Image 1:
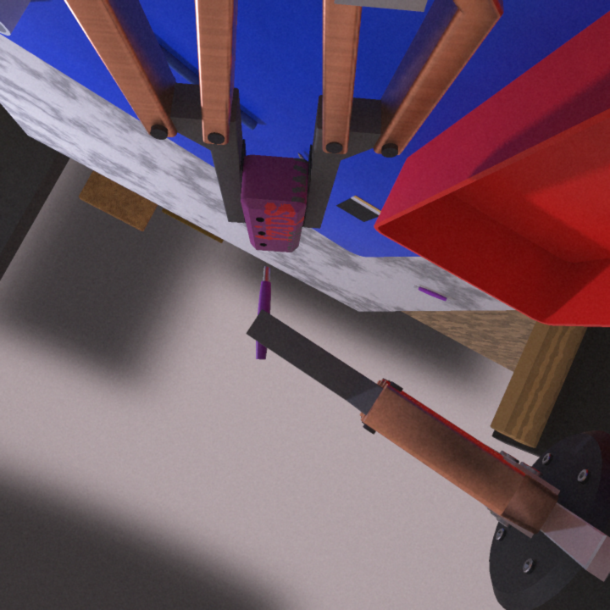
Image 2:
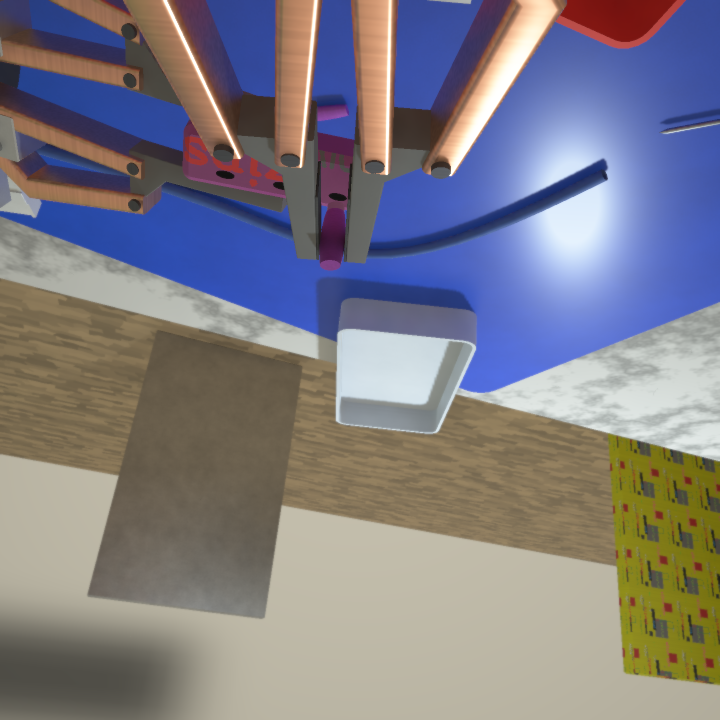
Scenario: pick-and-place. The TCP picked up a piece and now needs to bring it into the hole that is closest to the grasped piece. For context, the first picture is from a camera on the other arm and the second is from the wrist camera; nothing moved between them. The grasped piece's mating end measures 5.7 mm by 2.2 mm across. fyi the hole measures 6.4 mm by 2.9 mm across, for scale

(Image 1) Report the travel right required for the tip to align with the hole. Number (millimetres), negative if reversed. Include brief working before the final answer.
Tip at (267, 267), hole at (263, 244)
Gap along the axis ≈ 9.1 mm
Pushed straight in, it lands at (268, 244)
Its miss has a component of 5.6 px right
Scale that way ≈ 2.54 px/mm
Offset = 5.6 / 2.54 = 2.2 mm
Final answer: -2.2
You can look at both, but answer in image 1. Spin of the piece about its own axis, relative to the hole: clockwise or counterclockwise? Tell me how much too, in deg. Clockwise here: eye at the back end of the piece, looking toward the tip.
12° counterclockwise
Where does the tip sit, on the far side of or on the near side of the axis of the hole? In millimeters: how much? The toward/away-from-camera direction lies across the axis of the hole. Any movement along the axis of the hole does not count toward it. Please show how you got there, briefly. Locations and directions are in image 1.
Image 1: tip at (267, 267), hole at (263, 244)
Image 2: tip at (336, 204), hole at (337, 197)
Let g be the gap along the axis, d the offset away from image 1's camera, and s the offset to the right in image 1
s ≈ 2.2 mm
In image 1 it looks 8.8 mm out along the axis: 0.98 g + 0.21 d = 8.8
In image 2 it looks -0.3 mm across the axis (right is positive): 0.99 d + 0.13 s = -0.3
Solving: g = 9.1 mm, d = -0.6 mm
Final answer: 0.6 mm to the near side
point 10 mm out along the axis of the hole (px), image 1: (261, 269)
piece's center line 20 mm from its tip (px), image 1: (263, 318)
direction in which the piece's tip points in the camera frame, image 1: [0.06, -0.99, 0.10]
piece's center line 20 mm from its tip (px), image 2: (333, 236)
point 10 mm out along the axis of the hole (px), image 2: (336, 211)
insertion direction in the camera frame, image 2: [0.02, -0.67, 0.74]
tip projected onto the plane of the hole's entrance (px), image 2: (337, 191)
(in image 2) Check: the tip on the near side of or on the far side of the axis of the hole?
near side
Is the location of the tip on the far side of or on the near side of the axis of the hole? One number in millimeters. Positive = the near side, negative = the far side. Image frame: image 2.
2.3
